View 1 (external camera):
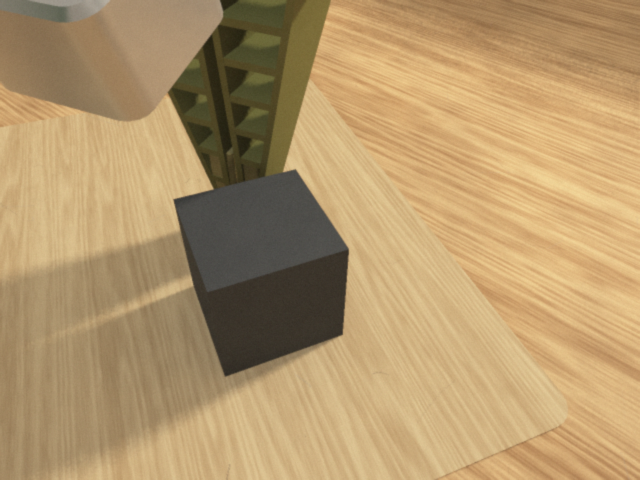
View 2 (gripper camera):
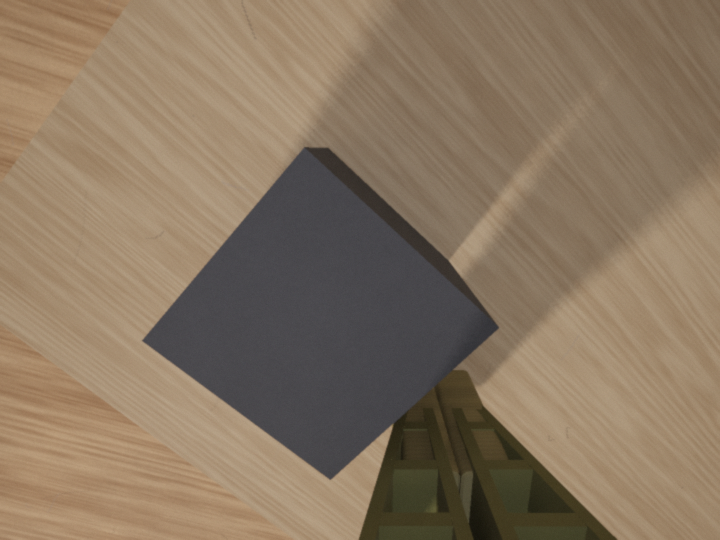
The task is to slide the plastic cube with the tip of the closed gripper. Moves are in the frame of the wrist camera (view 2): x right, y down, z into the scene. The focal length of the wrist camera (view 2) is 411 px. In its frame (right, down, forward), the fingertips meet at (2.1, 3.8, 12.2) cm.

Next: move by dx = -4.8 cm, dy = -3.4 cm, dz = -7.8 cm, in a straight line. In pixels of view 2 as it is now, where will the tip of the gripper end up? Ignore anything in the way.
(106, 307)

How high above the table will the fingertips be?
7.2 cm

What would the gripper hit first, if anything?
The plastic cube

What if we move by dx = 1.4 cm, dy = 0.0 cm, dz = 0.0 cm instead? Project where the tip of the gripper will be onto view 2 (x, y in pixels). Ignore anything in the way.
(475, 397)
